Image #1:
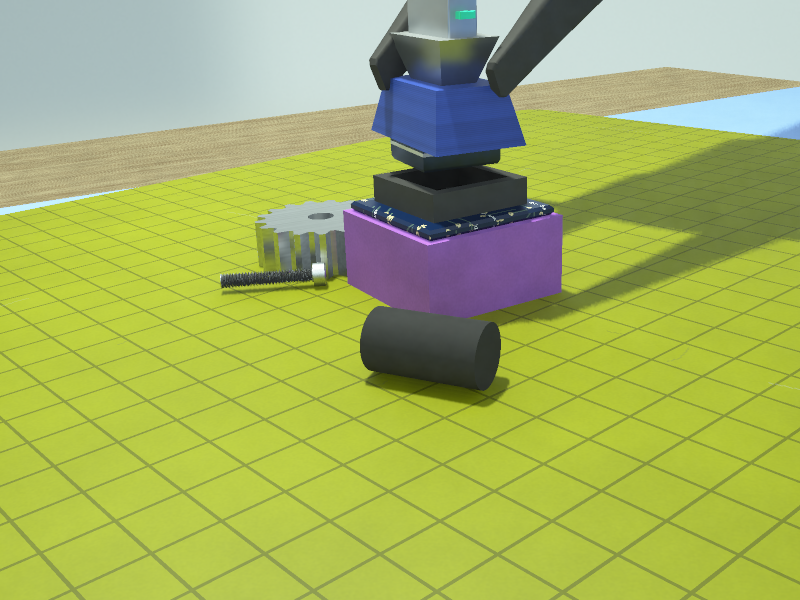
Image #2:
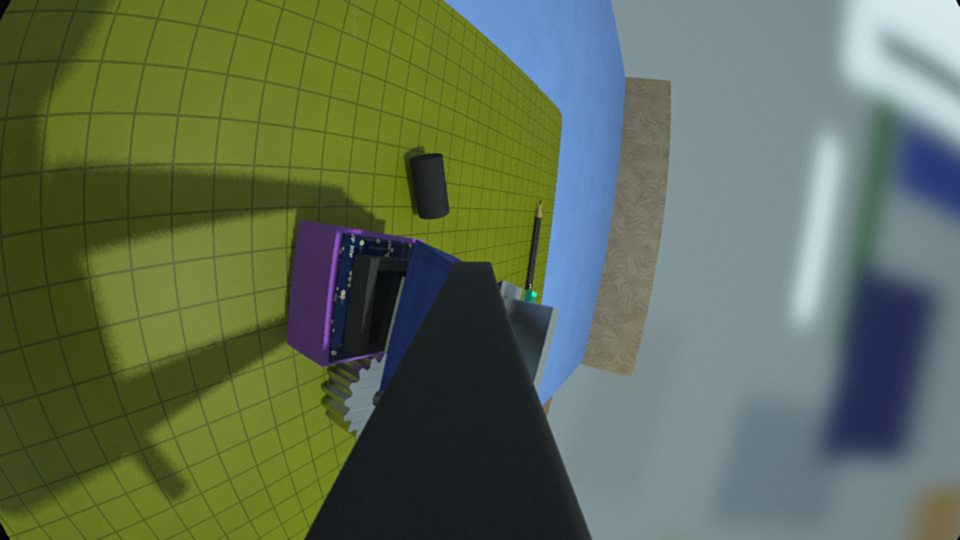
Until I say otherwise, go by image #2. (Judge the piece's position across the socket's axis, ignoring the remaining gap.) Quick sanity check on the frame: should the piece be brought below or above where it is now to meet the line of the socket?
Above
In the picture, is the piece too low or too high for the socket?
It's too low in the picture.
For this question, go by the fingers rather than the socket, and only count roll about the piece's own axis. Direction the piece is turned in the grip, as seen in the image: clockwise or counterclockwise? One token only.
clockwise
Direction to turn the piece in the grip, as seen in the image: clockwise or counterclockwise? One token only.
counterclockwise
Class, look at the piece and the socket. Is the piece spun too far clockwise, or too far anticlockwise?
clockwise
